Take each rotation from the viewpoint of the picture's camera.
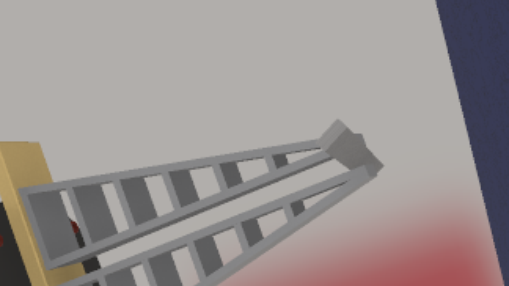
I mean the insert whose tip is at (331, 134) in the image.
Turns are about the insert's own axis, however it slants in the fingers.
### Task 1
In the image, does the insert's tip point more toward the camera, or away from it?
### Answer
Toward

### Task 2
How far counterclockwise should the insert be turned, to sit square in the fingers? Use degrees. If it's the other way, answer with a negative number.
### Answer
-26.7
